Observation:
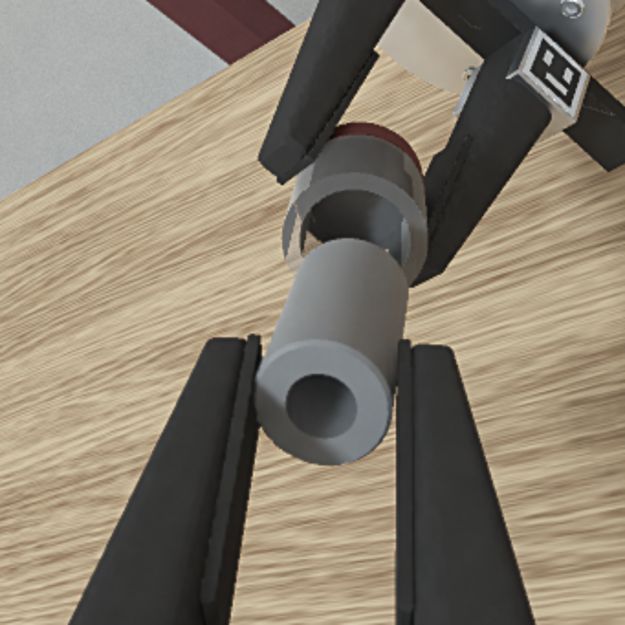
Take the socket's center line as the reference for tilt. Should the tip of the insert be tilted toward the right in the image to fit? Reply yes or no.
no
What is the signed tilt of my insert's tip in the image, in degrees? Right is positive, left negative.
5°
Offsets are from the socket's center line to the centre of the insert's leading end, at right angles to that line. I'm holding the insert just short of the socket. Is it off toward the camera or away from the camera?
It's off away from the camera.
